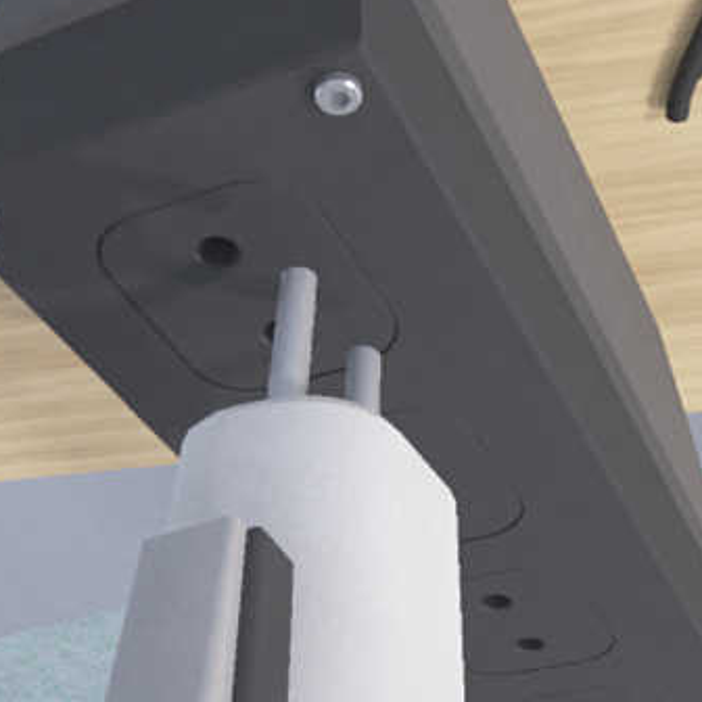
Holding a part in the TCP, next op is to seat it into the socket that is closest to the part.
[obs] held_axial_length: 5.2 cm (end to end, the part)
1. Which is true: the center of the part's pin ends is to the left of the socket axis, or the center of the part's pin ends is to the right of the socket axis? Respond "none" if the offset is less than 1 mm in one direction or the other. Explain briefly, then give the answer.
Leading end at x=332, y=314, socket at x=251, y=295
Gap along the axis ≈ 6.9 mm
Pushed straight in, it lands at x=334, y=270
Its miss has a component of 80.7 px to the right
Scale that way ≈ 7.33 px/mm
Offset = 80.7 / 7.33 = 11.0 mm
=> right
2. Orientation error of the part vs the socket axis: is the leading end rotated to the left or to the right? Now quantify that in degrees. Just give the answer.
right, 1°
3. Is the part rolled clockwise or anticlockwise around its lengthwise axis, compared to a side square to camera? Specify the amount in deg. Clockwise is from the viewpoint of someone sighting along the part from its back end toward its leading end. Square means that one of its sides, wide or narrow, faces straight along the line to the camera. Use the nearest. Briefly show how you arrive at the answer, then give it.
Across its leading end, its midline runs from x=318, y=317 to x=347, y=311
Square to the camera, that would run from x=316, y=313 to x=349, y=315
So it's rolled about 28° anticlockwise
=> anticlockwise, 28°
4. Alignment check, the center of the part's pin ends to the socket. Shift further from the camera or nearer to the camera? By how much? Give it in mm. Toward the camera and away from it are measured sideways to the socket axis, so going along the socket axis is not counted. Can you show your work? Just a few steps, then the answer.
Leading end at x=332, y=314, socket at x=251, y=295
Gap along the axis ≈ 6.9 mm
Pushed straight in, it lands at x=334, y=270
Its miss has a component of 30.5 px nearer to the camera
Scale that way ≈ 4.81 px/mm
Offset = 30.5 / 4.81 = 6.3 mm
=> further, 6.3 mm
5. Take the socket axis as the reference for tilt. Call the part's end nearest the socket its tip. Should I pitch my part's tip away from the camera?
Yes.
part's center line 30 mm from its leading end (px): x=315, y=582
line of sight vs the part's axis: 59°
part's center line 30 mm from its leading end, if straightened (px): x=324, y=571
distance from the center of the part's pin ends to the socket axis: 12.7 mm
